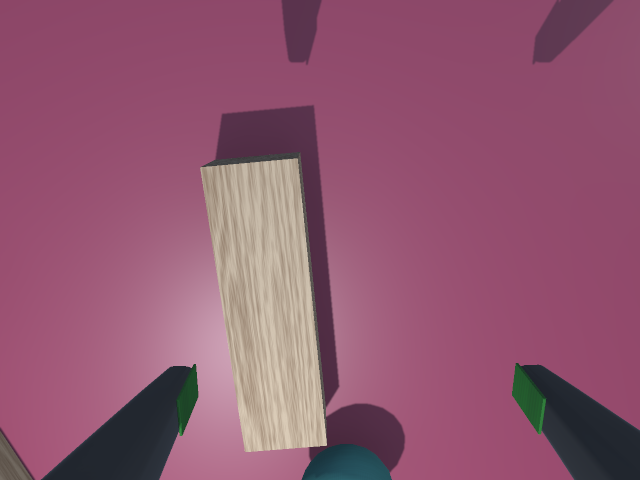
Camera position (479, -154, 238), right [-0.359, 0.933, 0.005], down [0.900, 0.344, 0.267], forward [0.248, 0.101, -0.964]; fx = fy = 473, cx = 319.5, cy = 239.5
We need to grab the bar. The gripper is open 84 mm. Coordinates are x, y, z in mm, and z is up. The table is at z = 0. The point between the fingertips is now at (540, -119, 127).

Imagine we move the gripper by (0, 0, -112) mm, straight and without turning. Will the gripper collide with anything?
Yes

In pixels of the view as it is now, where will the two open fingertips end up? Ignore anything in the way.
(252, 254) and (423, 254)
